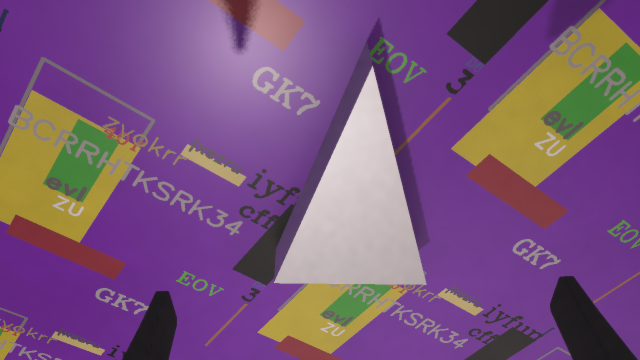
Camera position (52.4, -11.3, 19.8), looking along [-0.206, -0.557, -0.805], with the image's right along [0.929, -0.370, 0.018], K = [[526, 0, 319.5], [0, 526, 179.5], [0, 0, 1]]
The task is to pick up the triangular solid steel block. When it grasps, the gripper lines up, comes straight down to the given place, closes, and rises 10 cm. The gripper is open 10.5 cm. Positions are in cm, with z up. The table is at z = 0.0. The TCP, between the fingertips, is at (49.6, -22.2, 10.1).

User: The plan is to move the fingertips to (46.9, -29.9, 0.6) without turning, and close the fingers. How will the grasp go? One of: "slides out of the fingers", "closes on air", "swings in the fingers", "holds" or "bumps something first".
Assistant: slides out of the fingers

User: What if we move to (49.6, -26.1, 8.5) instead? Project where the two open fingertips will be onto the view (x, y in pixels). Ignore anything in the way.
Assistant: (242, 337) and (550, 326)

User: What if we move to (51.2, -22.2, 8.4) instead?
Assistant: (233, 244) and (589, 231)

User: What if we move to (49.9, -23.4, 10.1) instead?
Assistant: (204, 326) and (570, 313)

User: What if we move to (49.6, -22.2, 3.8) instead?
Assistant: (208, 172) and (490, 161)

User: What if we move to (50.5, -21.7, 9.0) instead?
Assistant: (200, 255) and (570, 241)

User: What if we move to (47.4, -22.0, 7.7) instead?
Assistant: (126, 259) and (455, 247)
